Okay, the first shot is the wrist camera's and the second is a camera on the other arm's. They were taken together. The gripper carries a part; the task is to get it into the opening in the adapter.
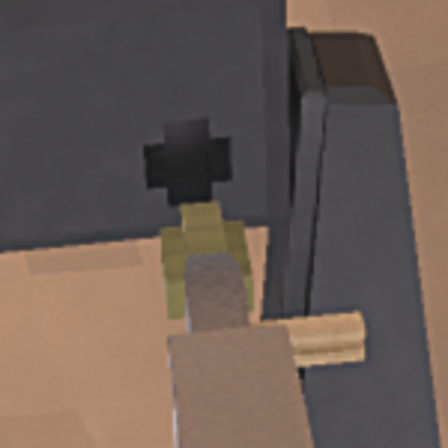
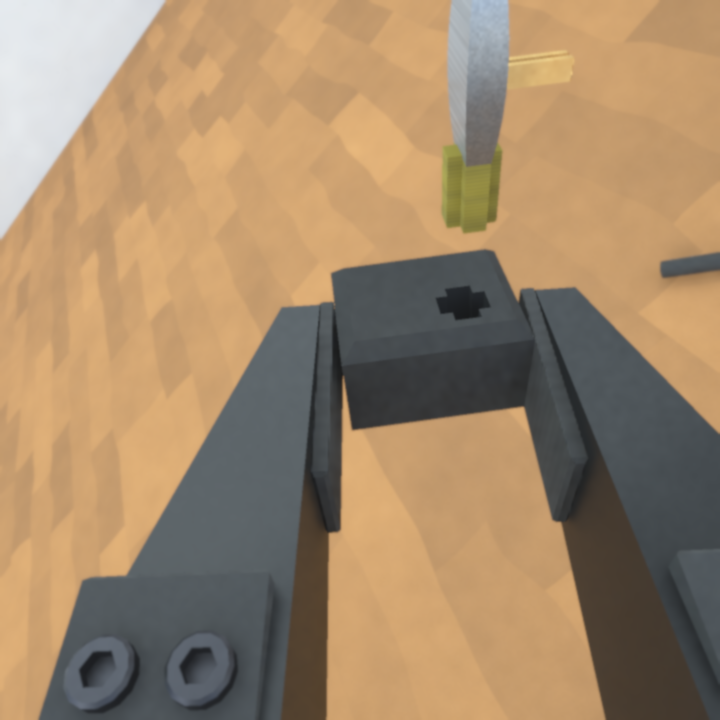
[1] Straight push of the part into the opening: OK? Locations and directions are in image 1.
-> Yes. It's lined up and straight, so push it straight in.
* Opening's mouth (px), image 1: [188, 163]
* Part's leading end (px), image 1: [201, 241]
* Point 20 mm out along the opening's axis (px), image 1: [204, 275]
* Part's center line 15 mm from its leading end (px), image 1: [216, 336]
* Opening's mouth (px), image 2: [462, 302]
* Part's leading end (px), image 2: [468, 219]
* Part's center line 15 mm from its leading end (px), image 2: [474, 96]
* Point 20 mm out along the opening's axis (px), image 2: [468, 169]
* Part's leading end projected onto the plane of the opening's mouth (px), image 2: [464, 303]
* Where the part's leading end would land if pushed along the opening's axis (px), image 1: [190, 167]
